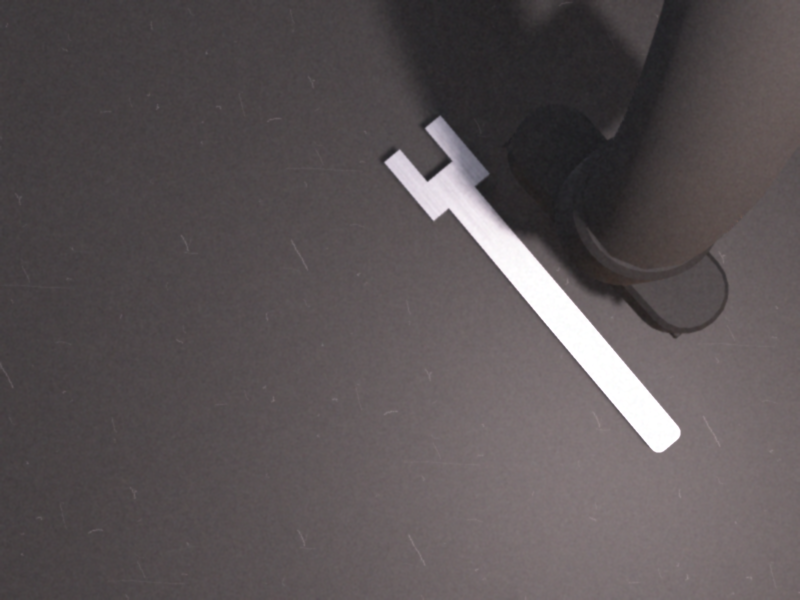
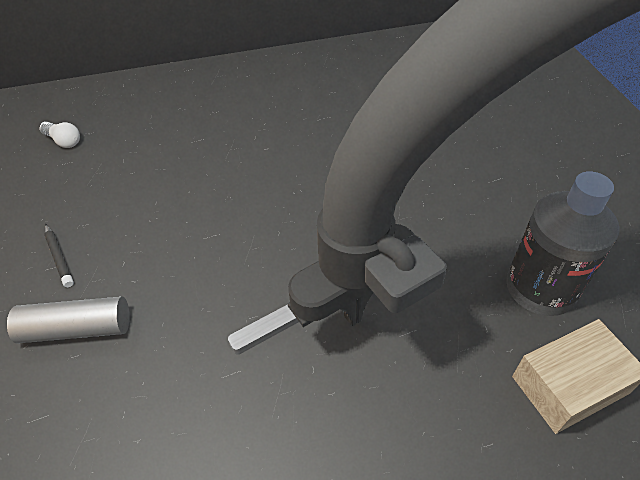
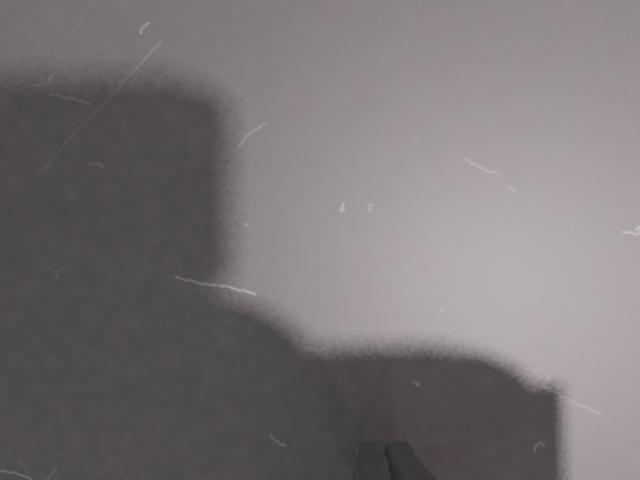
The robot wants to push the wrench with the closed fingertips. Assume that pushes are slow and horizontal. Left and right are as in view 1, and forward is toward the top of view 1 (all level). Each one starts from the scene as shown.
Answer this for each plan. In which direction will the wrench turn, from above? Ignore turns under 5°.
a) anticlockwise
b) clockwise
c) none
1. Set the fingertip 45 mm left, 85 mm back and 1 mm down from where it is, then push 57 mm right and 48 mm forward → a
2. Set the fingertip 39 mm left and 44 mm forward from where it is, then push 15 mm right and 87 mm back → c
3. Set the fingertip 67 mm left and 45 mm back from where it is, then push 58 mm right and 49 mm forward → b
